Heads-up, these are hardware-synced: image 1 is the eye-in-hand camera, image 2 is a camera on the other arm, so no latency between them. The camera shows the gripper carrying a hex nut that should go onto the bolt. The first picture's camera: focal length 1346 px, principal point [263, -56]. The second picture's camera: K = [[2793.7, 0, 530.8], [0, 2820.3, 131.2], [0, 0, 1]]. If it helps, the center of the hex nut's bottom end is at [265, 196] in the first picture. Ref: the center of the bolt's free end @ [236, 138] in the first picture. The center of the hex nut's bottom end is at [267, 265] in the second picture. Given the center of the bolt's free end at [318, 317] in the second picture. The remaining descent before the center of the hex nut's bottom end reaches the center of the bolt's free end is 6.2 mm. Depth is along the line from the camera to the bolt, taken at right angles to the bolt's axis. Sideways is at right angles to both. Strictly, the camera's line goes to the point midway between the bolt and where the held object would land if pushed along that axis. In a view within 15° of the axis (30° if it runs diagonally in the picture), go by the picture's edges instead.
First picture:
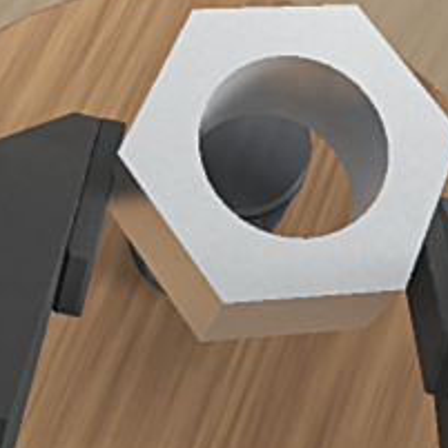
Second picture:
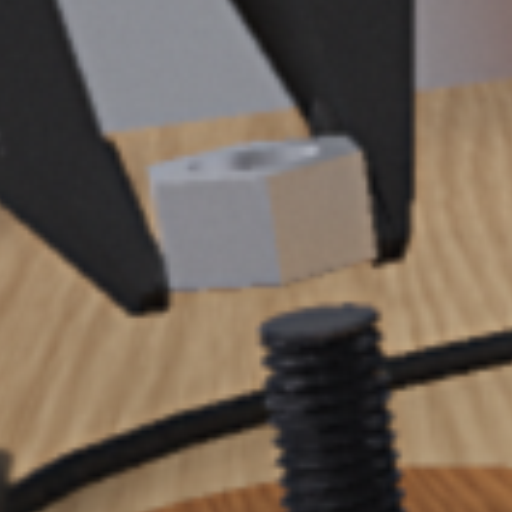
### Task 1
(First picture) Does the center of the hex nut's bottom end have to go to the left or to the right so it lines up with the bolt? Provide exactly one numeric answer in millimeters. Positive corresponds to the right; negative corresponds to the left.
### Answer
-4.9
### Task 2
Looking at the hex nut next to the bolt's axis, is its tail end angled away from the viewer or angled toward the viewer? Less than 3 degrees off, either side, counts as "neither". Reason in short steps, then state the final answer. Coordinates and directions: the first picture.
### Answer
If it were straight, the hex nut would be seen about 21° from end-on
It's seen about 21° from end-on
Its tail end leans 21 - 21 = 0°
=> neither
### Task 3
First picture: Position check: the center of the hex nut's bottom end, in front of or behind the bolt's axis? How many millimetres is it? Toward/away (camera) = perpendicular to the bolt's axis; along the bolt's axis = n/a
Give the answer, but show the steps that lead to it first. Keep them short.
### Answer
The first picture: bottom at [265, 196], bolt at [236, 138]
The second picture: bottom at [267, 265], bolt at [318, 317]
Let g be the gap along the axis, d the offset away from the first picture's camera, and s the offset to the right in the first picture
s ≈ 4.9 mm
In the first picture it looks -3.7 mm out along the axis: 0.39 g + 0.92 d - 0.04 s = -3.7
In the second picture it looks 7.3 mm out along the axis: 0.98 g - 0.21 d - 0.01 s = 7.3
Solving: g = 6.1 mm, d = -6.4 mm
=> in front, 6.4 mm
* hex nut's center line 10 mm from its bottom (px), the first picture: [286, 158]
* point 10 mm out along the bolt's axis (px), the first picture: [254, 100]
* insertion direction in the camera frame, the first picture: [-0.18, 0.48, 0.86]
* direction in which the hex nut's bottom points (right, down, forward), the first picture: [-0.18, 0.48, 0.86]
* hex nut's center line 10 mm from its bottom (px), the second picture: [256, 187]
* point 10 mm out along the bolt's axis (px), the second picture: [307, 238]
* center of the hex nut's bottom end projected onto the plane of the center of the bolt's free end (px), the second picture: [274, 314]
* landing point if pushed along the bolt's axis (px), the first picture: [253, 216]
